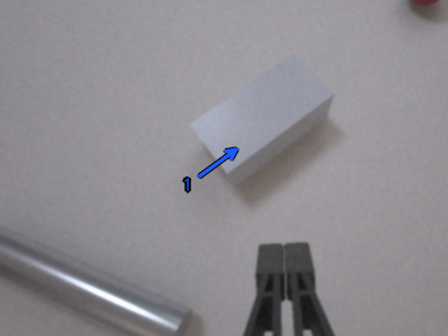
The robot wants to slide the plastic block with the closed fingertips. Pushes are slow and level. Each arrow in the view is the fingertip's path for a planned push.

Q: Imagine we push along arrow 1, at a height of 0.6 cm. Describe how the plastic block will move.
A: It slides along with almost no turn.

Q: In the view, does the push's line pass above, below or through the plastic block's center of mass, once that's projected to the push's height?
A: Through it

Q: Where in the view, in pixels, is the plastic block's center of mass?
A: (264, 120)

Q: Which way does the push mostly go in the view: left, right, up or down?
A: right

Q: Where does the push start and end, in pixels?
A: From (199, 176) to (236, 149)
